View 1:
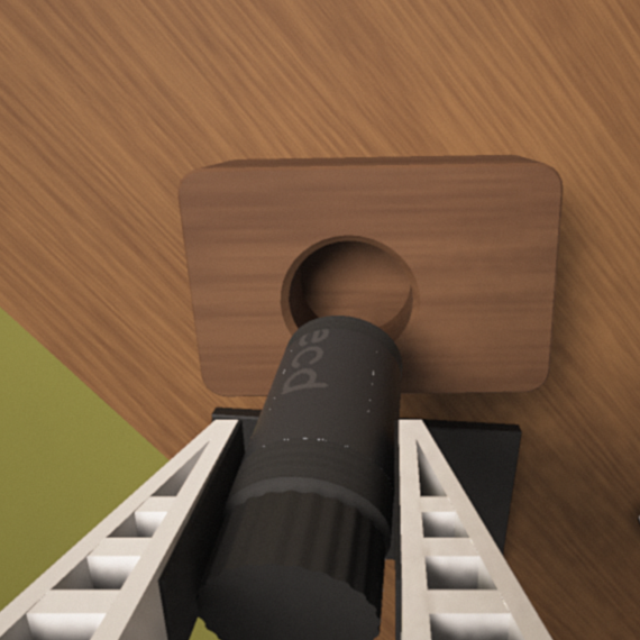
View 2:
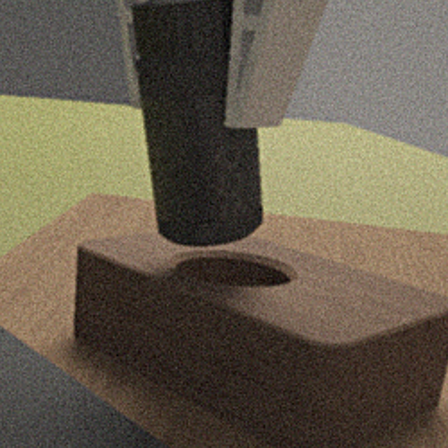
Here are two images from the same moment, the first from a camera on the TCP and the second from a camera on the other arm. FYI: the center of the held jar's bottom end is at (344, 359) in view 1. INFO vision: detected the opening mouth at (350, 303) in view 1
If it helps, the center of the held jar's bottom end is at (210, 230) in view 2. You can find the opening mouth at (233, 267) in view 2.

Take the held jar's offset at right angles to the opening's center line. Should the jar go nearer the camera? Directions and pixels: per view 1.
Yes
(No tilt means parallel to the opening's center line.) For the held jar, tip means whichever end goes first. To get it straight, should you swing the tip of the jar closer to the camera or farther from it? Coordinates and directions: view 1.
farther
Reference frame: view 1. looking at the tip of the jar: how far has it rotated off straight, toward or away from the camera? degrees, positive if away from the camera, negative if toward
-14°
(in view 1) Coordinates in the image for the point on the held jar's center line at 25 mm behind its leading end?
(328, 431)
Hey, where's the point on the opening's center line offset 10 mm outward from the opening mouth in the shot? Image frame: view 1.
(347, 316)
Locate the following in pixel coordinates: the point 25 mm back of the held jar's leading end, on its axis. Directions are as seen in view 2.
(202, 145)
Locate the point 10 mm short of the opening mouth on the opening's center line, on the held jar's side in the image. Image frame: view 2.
(237, 235)
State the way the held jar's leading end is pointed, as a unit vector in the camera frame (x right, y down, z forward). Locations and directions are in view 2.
[0.13, 0.88, 0.45]
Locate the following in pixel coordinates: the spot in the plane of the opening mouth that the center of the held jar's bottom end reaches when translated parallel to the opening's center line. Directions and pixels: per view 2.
(206, 270)
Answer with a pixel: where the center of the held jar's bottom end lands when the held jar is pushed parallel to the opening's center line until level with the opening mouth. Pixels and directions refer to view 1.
(348, 339)
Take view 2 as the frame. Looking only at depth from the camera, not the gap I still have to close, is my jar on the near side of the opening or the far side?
It's on the near side.
